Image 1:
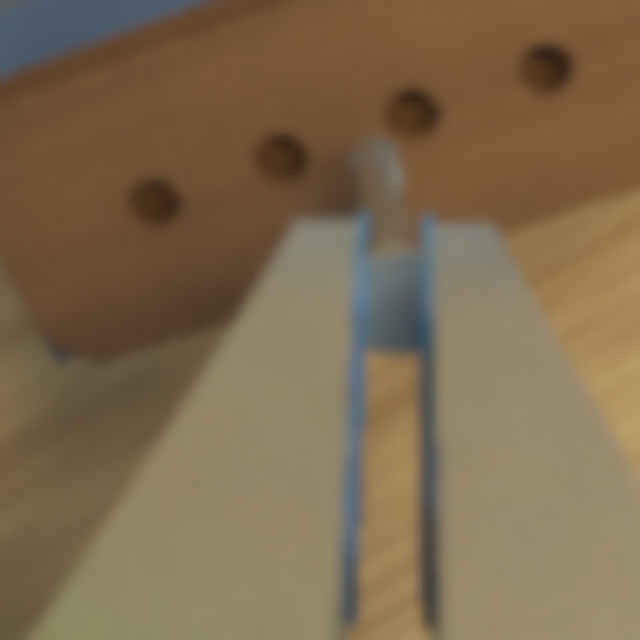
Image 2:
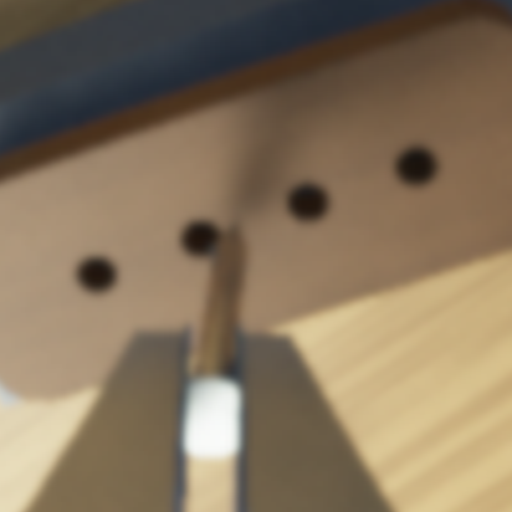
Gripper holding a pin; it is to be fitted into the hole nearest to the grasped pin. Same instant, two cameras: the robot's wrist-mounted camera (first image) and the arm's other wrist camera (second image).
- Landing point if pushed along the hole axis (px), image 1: [370, 133]
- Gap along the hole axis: 0.2 mm
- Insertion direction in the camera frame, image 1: [0.01, -0.51, 0.86]
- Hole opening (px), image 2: [201, 239]
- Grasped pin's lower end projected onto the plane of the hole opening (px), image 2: [235, 223]
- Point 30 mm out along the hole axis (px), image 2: [197, 385]
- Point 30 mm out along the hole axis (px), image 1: [412, 298]
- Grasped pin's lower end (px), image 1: [370, 134]
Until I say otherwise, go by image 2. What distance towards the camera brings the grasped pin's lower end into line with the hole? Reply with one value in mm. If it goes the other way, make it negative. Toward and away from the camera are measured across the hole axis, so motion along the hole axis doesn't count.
-1.8
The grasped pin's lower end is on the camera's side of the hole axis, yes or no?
Yes
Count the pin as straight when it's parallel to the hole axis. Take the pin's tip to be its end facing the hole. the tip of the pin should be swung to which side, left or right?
left
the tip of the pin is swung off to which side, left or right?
right
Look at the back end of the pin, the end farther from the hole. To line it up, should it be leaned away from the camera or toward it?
Toward it
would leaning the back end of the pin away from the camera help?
no
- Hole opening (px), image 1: [412, 114]
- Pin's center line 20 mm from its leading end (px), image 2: [220, 332]
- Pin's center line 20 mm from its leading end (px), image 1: [385, 229]
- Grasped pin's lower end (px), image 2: [235, 223]
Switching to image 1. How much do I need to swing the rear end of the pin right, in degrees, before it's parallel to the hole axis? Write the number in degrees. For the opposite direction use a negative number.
-4
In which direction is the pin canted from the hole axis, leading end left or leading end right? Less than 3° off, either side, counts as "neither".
Left
